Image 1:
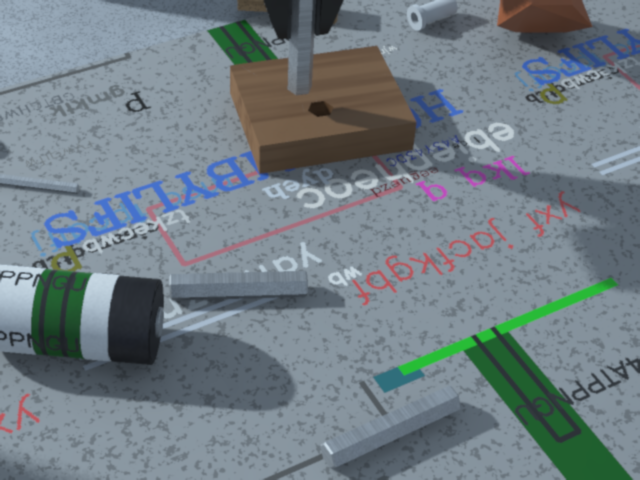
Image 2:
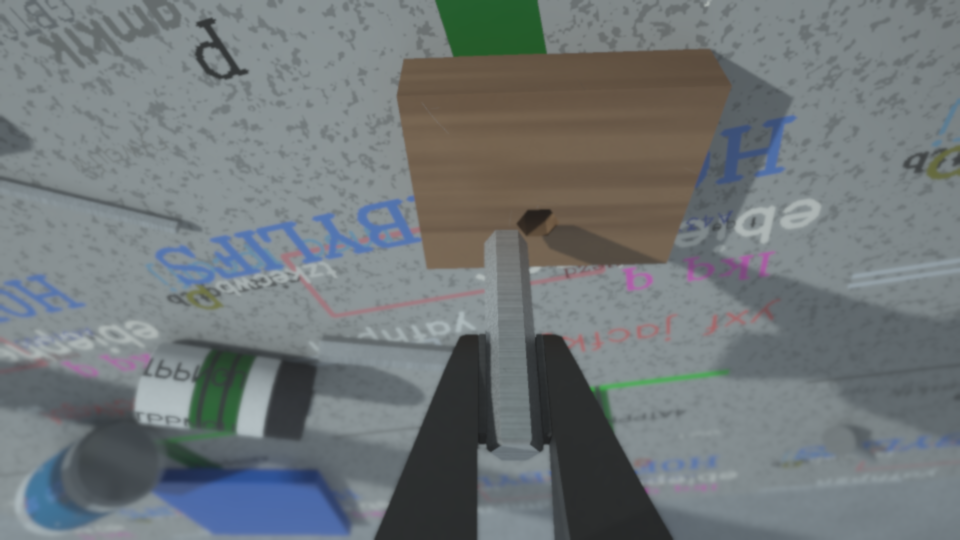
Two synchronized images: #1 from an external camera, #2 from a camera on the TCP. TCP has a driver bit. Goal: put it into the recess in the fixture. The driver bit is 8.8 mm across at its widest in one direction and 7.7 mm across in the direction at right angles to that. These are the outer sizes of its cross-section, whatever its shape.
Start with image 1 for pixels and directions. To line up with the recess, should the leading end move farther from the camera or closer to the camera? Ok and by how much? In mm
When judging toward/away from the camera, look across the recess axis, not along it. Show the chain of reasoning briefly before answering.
Image 1: leading end at [299, 89], recess at [320, 108]
Image 2: leading end at [505, 241], recess at [537, 223]
Let g be the gap along the axis, d the offset away from image 1's camera, and s the offset to the right in image 1
s ≈ -7.8 mm
In image 1 it looks 6.6 mm out along the axis: 0.77 g + 0.63 d + 0.01 s = 6.6
In image 2 it looks 3.0 mm out along the axis: 0.71 g - 0.65 d + 0.29 s = 3.0
Solving: g = 8.1 mm, d = 0.7 mm
Answer: 0.7 mm closer
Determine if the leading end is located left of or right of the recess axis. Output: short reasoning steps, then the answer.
Leading end at [299, 89], recess at [320, 108]
Gap along the axis ≈ 8.1 mm
Pushed straight in, it lands at [298, 106]
Its miss has a component of 21.8 px left
Scale that way ≈ 2.78 px/mm
Offset = 21.8 / 2.78 = 7.8 mm
Answer: left
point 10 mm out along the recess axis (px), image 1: [321, 86]
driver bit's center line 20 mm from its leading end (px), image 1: [301, 43]
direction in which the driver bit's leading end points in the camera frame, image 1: [-0.04, 0.70, 0.71]
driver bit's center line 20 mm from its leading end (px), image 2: [509, 321]
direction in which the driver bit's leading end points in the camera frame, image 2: [0.00, -0.76, 0.65]
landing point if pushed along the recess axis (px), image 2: [504, 214]
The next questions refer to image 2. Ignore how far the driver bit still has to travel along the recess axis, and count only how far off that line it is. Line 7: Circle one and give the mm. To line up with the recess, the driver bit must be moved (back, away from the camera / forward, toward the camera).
Back, away from the camera, 3.5 mm
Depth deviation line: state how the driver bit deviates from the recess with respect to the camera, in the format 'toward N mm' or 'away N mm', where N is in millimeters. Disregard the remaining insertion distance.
toward 3.5 mm
